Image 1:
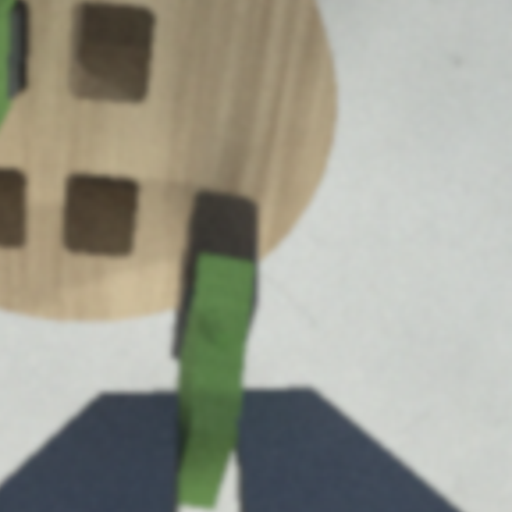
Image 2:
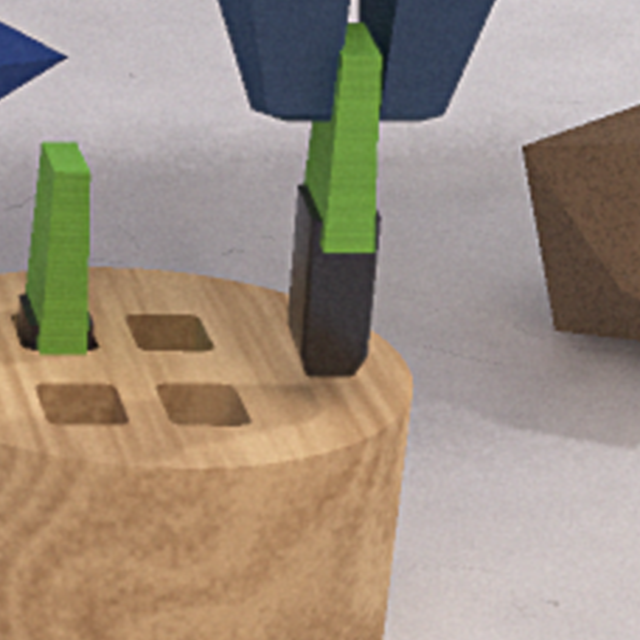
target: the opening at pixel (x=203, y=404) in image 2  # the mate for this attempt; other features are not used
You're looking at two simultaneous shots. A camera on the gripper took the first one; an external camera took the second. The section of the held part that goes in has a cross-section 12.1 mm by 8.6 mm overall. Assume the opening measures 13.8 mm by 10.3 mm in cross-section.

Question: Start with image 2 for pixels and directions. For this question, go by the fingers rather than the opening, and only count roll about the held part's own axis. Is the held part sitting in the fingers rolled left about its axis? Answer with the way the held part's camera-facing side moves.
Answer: Yes
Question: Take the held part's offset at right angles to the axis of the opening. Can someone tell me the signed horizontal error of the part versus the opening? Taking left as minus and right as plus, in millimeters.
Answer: +14.7 mm
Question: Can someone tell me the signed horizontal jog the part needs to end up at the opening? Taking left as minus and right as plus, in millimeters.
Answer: -14.7 mm
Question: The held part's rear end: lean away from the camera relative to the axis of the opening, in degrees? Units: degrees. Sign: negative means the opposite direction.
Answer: -4
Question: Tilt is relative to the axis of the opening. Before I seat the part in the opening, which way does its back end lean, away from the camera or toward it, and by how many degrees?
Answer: Toward the camera, by 4 degrees.
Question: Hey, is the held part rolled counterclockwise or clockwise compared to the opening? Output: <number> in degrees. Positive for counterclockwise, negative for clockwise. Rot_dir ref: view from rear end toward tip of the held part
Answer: -3
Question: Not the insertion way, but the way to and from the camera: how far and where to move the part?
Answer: 8.0 mm closer to the camera
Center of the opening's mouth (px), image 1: (99, 216)
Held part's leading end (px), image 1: (220, 218)
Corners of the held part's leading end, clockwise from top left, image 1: (202, 188), (250, 196), (237, 247), (191, 240)
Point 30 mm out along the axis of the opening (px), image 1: (75, 360)
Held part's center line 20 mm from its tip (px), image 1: (213, 320)
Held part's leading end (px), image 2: (325, 361)
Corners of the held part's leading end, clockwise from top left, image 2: (294, 346), (344, 346), (356, 376), (305, 377)
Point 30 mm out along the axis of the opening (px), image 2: (223, 174)
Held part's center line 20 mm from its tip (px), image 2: (337, 214)
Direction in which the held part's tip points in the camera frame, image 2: [-0.04, 0.88, 0.47]
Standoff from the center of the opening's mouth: 4.1 mm
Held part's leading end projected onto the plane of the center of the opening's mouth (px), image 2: (322, 391)
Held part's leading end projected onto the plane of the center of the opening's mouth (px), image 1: (219, 202)
